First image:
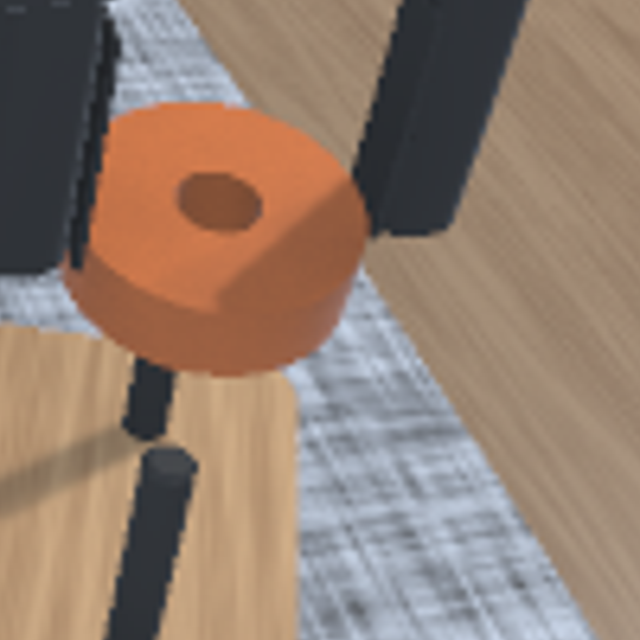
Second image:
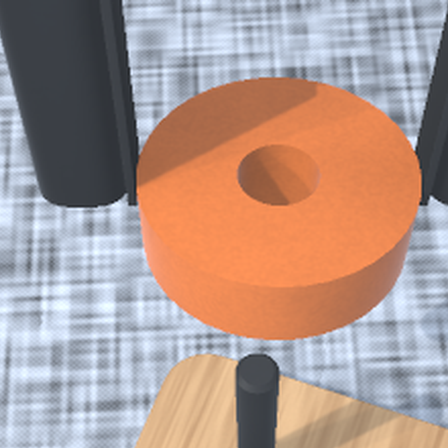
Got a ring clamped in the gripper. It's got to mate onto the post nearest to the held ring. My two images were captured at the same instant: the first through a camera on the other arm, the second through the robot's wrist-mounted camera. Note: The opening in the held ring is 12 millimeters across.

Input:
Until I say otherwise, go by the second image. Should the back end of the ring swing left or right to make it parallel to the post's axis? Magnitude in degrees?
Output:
left, 1°
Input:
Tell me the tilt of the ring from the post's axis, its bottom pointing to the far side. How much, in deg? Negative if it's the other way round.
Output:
-7
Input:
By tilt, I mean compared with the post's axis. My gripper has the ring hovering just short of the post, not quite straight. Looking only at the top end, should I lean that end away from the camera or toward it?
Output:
Toward the camera.
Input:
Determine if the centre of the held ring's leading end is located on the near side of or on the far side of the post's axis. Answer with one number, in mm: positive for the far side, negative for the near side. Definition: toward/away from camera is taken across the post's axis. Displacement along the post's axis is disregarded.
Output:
+3.2
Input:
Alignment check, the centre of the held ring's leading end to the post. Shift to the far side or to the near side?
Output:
near side
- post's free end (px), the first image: (170, 459)
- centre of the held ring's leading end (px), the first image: (203, 265)
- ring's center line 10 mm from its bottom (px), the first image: (216, 213)
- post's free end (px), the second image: (257, 370)
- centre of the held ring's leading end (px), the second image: (275, 234)
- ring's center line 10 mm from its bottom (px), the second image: (278, 185)
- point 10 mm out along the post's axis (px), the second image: (257, 346)
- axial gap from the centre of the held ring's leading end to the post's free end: 40.3 mm
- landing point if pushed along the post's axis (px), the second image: (270, 356)
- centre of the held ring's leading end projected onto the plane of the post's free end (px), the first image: (160, 475)
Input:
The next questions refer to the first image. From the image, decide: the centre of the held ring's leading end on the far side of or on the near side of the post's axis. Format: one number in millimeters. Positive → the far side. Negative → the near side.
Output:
-3.9
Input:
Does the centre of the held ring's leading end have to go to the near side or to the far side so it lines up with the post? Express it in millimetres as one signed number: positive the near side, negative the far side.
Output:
-3.9
